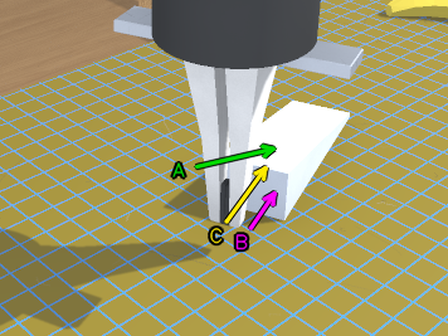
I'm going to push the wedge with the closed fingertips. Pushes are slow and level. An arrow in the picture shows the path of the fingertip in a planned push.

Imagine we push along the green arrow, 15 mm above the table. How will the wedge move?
It slides, and turns counterclockwise by about 15° (seen from above).
